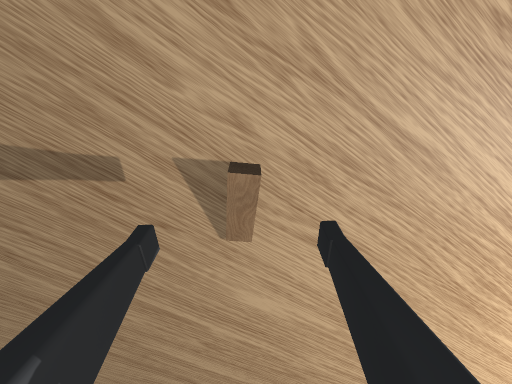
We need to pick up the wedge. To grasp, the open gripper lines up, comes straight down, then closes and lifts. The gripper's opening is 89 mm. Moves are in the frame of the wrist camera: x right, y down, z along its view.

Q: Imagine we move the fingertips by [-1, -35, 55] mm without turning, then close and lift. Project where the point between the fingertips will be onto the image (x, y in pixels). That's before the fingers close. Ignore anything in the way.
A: [241, 178]

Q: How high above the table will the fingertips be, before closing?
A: 7 mm

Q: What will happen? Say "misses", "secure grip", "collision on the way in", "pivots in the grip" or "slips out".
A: secure grip
